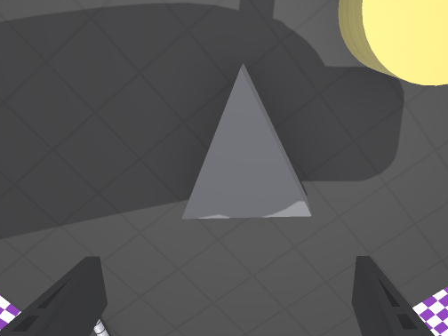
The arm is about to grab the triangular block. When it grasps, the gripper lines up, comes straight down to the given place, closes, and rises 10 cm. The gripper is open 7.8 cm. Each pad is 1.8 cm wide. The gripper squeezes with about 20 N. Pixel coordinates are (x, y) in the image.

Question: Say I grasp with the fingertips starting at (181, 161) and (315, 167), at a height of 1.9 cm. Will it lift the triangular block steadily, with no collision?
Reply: Yes
